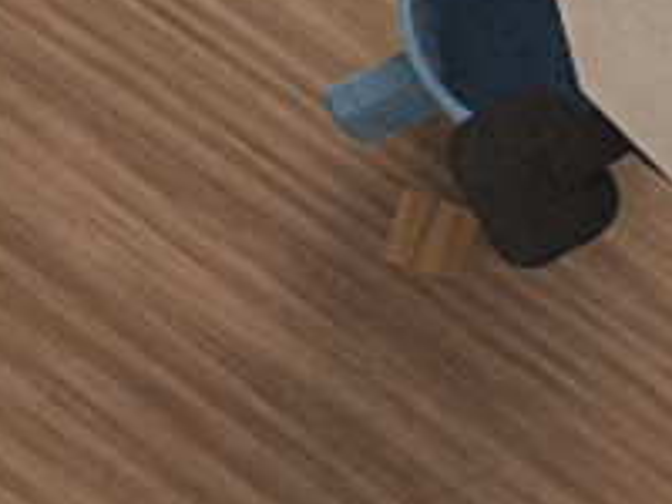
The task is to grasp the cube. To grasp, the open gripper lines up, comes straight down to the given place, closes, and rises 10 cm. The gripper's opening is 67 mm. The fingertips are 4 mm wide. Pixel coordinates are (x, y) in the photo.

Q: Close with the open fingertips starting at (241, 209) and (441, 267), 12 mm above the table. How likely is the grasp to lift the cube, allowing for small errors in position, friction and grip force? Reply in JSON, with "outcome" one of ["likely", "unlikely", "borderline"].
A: {"outcome": "unlikely"}
